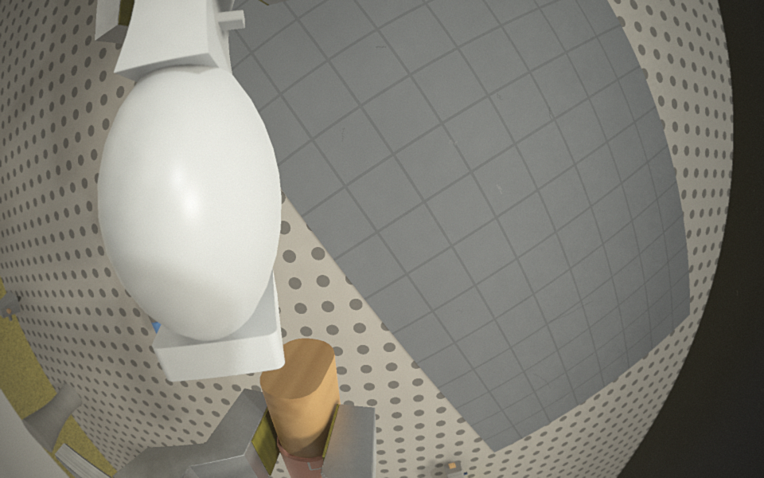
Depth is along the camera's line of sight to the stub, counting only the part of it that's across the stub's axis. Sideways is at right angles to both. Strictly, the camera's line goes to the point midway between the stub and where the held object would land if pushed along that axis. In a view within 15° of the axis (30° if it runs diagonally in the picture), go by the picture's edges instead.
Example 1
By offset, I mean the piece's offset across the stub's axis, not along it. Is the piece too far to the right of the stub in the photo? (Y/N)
N
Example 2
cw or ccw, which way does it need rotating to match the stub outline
cw
